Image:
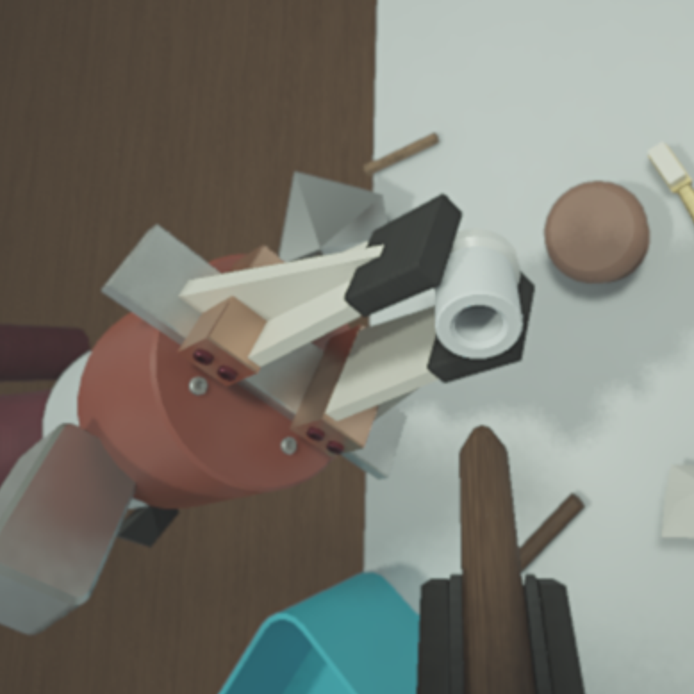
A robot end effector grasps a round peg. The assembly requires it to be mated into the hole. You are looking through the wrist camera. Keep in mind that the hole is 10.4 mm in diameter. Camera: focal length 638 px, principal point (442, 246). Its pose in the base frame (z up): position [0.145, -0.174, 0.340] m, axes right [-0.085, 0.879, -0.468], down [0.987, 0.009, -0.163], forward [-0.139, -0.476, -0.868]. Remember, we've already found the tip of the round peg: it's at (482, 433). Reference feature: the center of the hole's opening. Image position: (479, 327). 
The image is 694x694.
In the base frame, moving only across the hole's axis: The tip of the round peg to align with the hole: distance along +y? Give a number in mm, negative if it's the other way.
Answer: 3.6
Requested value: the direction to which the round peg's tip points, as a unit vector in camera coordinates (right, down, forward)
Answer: [0.01, -0.46, 0.89]
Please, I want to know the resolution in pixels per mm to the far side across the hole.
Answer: 3.6
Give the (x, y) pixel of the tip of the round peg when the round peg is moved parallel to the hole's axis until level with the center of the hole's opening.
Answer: (478, 378)
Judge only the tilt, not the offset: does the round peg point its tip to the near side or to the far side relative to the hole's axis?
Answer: Far side
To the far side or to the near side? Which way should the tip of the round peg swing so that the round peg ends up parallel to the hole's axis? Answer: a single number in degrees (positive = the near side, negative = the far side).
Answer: 5.9
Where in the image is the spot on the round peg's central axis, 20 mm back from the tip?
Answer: (487, 515)
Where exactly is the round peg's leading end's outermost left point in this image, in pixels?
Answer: (470, 434)
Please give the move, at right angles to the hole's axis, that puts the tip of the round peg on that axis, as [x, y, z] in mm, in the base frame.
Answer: [-11.3, 3.6, 9.4]
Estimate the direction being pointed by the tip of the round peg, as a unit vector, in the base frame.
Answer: [-0.58, -0.42, -0.70]
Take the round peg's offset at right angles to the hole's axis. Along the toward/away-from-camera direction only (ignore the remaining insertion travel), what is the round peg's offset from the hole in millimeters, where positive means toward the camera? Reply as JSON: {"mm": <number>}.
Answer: {"mm": -15.1}
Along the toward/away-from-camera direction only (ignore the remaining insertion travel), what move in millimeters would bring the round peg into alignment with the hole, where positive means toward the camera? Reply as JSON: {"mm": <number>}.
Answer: {"mm": 15.1}
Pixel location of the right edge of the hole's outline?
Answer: (503, 325)
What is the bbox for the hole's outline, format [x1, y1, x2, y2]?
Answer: [454, 308, 503, 345]
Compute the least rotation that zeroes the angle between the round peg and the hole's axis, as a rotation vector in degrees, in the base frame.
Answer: [-1, 5, -2]
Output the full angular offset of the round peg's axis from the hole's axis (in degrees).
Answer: 5.9
